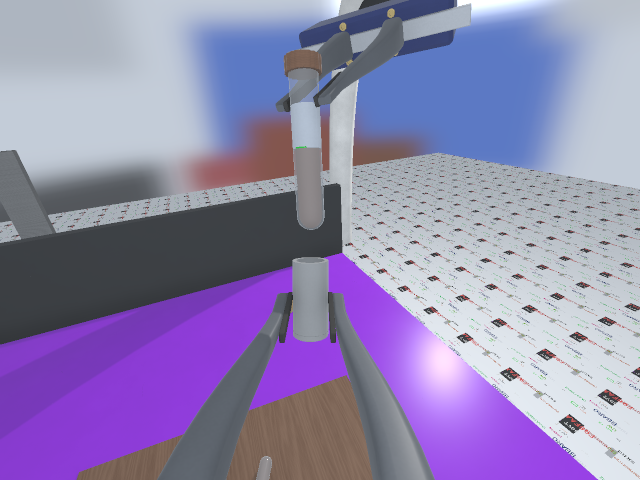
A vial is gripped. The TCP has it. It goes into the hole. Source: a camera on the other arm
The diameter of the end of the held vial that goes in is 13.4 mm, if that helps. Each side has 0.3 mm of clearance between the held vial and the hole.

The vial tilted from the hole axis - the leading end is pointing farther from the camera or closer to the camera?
Farther

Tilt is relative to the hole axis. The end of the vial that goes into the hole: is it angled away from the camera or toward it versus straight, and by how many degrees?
Away from the camera, 5°

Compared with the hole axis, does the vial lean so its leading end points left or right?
Right

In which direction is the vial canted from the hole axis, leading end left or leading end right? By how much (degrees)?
Right, 3 degrees

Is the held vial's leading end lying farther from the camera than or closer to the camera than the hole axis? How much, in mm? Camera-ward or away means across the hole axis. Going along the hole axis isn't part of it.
Can't tell exactly from this view: somewhere between 5.0 mm closer and 7.0 mm farther. A closer look or another angle would help.

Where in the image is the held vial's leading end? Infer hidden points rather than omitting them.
(311, 229)

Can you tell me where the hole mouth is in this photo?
(310, 260)

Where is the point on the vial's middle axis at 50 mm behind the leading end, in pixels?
(305, 122)

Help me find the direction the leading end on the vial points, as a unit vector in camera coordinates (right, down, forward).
[0.05, 0.98, 0.19]

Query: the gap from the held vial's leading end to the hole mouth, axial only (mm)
15.1 mm

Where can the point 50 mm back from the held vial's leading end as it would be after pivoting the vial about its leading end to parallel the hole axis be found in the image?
(311, 124)

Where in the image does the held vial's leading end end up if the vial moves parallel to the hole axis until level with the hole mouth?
(311, 259)

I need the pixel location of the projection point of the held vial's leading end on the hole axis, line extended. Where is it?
(310, 229)

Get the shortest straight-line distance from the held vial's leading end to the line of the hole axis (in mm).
1.5 mm
